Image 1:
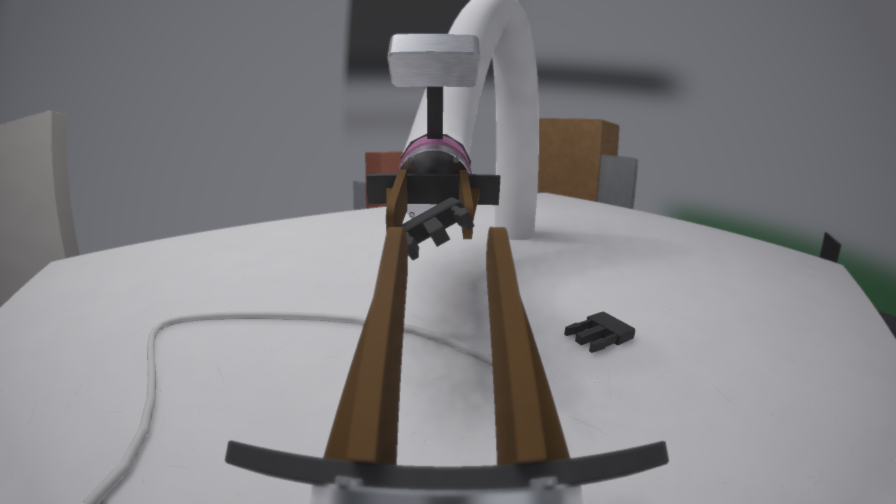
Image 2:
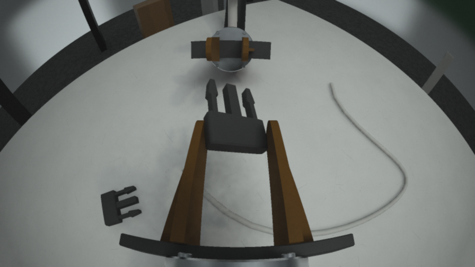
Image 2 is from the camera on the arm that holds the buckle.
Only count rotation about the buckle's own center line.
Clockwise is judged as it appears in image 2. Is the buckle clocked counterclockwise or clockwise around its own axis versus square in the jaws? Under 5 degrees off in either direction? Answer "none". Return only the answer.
Clockwise
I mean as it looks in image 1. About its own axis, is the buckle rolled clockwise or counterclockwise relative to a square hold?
Counterclockwise
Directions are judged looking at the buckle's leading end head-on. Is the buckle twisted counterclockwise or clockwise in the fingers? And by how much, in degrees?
Counterclockwise, 28 degrees
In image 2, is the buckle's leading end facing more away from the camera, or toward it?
Away
